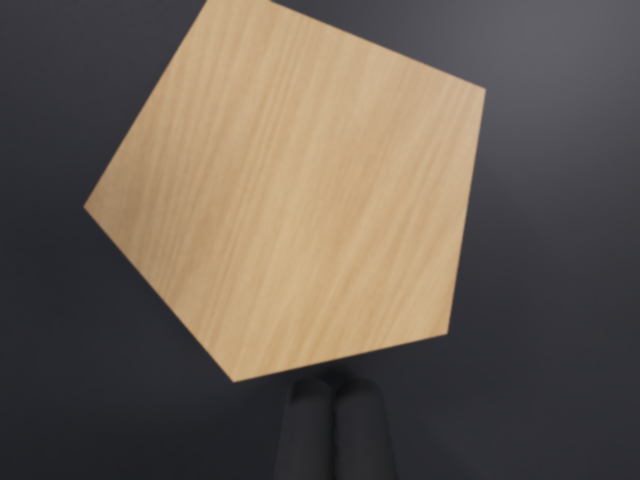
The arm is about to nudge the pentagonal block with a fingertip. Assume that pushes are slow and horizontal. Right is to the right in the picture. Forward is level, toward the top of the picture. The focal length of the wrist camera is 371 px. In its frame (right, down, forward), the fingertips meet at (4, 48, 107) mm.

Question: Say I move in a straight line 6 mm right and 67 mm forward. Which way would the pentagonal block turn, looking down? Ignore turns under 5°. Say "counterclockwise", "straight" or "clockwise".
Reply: counterclockwise

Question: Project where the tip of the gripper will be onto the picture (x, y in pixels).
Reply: (364, 173)

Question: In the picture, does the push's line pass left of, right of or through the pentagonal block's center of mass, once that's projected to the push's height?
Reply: Right of it

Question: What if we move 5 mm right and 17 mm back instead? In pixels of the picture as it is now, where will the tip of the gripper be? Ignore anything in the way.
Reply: (351, 455)

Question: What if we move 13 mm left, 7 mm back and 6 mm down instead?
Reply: (294, 411)
